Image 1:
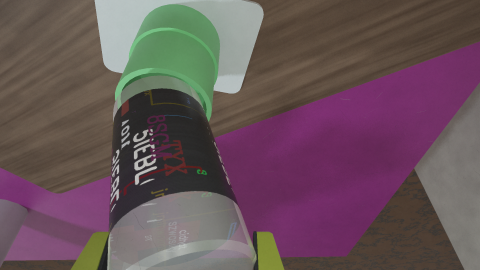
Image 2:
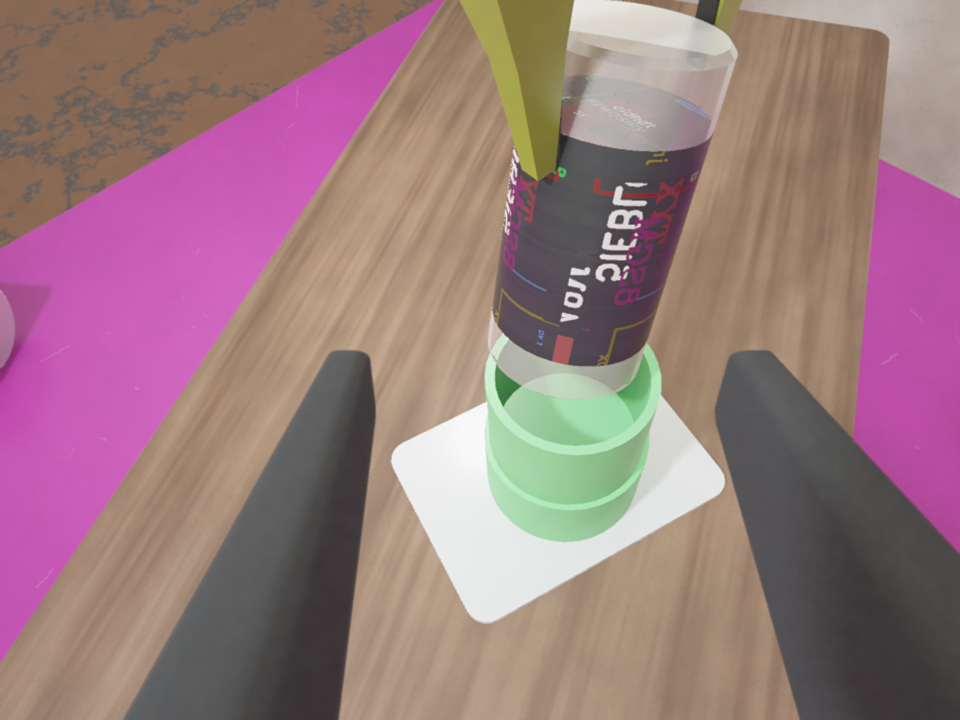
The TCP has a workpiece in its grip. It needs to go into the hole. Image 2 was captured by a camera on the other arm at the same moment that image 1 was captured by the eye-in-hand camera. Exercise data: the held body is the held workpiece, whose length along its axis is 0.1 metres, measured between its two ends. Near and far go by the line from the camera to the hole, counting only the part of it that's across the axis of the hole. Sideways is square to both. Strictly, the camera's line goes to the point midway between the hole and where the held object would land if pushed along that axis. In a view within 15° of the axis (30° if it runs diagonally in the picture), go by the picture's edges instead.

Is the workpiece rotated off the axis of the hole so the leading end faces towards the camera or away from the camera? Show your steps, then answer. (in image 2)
Leading end at (562, 352)
50 mm back along its center line: (593, 214)
If it were straight, that would be at (571, 246)
The difference has a component of 40.3 px away from the camera
At about 2.68 px/mm, that's 40.3 / 2.68 = 15.0 mm
Its tail end leans asin(15.0 / 50) = 17° that way, so its leading end points towards the camera
Final answer: towards
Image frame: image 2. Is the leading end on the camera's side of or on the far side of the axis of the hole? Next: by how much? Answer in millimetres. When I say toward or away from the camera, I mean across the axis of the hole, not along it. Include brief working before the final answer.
Image 2: leading end at (562, 352), hole at (572, 376)
Image 1: leading end at (159, 111), hole at (164, 107)
Let g be the gap along the axis, d the offset away from image 2's camera, and s the offset to the right in image 2
s ≈ -3.9 mm
In image 2 it looks 7.2 mm out along the axis: 0.54 g + 0.84 d + 0.01 s = 7.2
In image 1 it looks 3.1 mm out along the axis: 0.71 g - 0.62 d + 0.34 s = 3.1
Solving: g = 8.8 mm, d = 3.0 mm
Final answer: far side, 3.0 mm
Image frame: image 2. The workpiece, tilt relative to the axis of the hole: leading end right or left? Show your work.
Leading end at (562, 352)
50 mm back along its center line: (593, 214)
If it were straight, that would be at (571, 246)
The difference has a component of 18.5 px right
At about 3.69 px/mm, that's 18.5 / 3.69 = 5.0 mm
Its tail end leans asin(5.0 / 50) = 6° that way, so its leading end points left
Final answer: left
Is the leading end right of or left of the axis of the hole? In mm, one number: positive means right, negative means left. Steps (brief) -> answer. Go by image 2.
Leading end at (562, 352), hole at (572, 376)
Gap along the axis ≈ 8.9 mm
Pushed straight in, it lands at (561, 367)
Its miss has a component of 11.9 px left
Scale that way ≈ 3.03 px/mm
Offset = 11.9 / 3.03 = 3.9 mm
Final answer: -3.9
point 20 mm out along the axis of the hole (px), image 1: (158, 131)
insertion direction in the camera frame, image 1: [0.00, -0.76, 0.65]
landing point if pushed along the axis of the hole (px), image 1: (162, 101)
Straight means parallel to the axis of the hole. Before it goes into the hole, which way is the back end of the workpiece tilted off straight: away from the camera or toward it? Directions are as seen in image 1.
The back end is tilted 13° toward the camera.
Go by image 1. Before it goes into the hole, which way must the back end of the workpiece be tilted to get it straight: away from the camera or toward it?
The back end must be tilted 13° away from the camera.
